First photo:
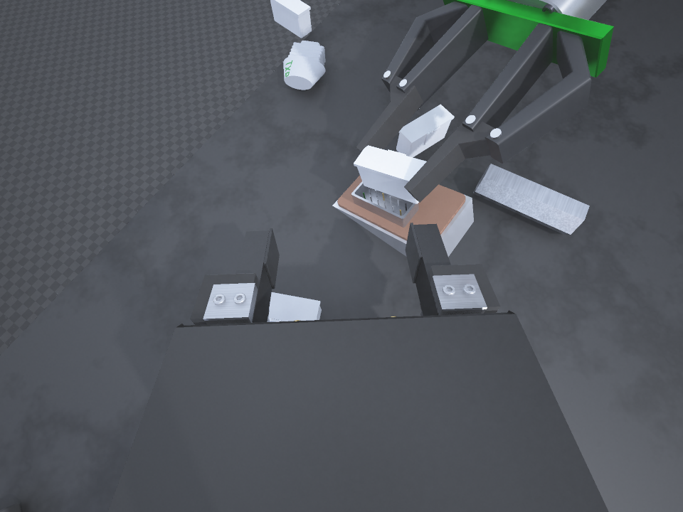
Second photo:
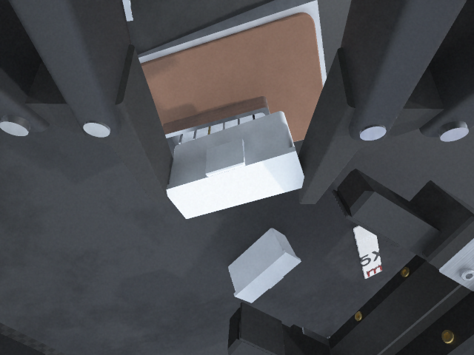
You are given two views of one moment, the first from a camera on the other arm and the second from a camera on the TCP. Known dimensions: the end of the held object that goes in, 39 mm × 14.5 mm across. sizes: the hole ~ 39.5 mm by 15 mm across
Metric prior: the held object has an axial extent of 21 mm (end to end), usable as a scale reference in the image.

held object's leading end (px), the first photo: (394, 185)
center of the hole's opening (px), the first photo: (383, 196)
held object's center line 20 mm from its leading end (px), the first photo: (389, 164)
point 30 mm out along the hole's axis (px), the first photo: (377, 162)
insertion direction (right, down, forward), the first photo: [0.23, 0.50, 0.84]
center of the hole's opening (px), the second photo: (218, 142)
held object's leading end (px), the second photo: (233, 144)
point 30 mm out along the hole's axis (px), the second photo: (215, 195)
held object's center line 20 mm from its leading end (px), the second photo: (235, 186)
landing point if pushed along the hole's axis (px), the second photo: (233, 128)
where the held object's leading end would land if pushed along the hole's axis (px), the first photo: (396, 196)
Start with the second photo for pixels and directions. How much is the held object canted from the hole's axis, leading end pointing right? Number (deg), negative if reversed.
-1
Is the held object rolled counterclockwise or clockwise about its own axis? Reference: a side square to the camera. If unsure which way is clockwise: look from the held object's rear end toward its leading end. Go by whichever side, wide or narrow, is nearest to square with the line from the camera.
counterclockwise
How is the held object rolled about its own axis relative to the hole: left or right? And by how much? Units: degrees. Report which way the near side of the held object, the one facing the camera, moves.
left, 4°
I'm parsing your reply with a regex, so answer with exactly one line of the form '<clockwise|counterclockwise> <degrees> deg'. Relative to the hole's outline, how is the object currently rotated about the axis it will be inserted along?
counterclockwise 4 deg
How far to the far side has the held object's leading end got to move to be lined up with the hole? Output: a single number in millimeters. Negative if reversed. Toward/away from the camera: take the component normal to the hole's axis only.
+6.0
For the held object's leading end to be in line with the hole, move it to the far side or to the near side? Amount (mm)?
far side, 6.0 mm
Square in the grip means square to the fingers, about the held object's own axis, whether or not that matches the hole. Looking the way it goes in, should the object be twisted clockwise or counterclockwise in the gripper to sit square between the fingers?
It should be twisted clockwise in the gripper.
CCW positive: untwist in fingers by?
-22°
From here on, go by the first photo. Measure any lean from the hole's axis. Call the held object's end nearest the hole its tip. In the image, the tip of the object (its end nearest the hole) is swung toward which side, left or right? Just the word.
right
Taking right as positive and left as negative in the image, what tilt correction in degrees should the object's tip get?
-4°
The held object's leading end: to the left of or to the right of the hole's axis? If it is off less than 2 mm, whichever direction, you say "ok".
right
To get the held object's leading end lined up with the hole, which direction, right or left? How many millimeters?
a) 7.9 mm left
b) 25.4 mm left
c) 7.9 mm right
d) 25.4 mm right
a
